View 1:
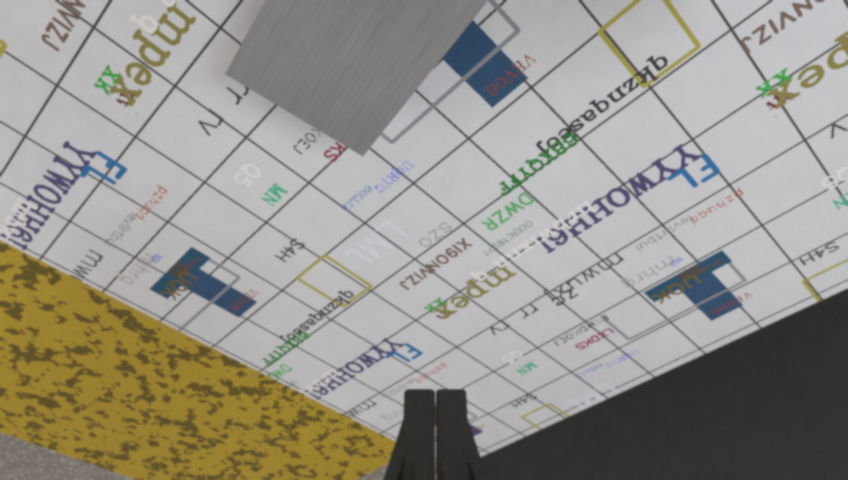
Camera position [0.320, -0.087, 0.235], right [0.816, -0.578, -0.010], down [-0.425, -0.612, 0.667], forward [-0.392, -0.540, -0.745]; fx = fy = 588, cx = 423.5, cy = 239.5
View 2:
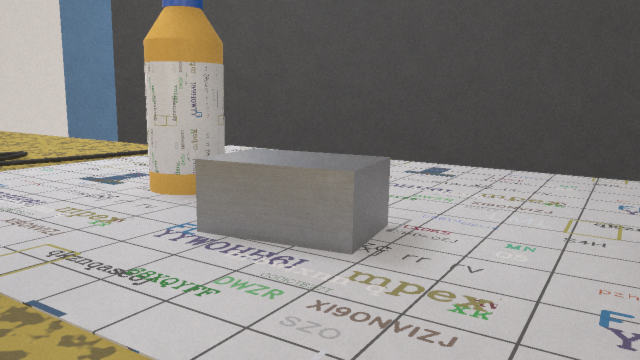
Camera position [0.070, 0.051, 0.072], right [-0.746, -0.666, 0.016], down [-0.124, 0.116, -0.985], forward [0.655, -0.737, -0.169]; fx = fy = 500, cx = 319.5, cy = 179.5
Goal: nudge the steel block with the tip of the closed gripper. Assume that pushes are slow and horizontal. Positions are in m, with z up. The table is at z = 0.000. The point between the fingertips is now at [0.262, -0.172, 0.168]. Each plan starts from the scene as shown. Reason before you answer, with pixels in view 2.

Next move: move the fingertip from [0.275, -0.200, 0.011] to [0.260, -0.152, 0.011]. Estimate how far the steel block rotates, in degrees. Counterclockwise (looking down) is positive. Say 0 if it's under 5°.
Center of mass: [296, 193]
Path: [339, 188] to [306, 203]
The line of the push goes through the center of mass.
That leaves almost no lever to turn it.
Answer: 0

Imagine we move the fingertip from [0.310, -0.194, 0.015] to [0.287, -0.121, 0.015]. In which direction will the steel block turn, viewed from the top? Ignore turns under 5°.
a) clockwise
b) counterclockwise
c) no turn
Center of mass: [296, 193]
Path: [295, 177] to [233, 196]
Looking along the push, its line passes 0.036 m right of the center of mass.
Pushing on the right turns it counterclockwise.
Answer: b

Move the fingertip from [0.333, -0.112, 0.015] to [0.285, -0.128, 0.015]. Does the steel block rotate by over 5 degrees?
Center of mass: [296, 193]
Path: [172, 187] to [244, 195]
The line of the push goes through the center of mass.
That leaves almost no lever to turn it.
Answer: No.

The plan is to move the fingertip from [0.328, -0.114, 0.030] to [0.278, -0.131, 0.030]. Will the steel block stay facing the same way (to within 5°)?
Center of mass: [296, 193]
Path: [179, 163] to [257, 170]
The line of the push goes through the center of mass.
That leaves almost no lever to turn it.
Answer: Yes
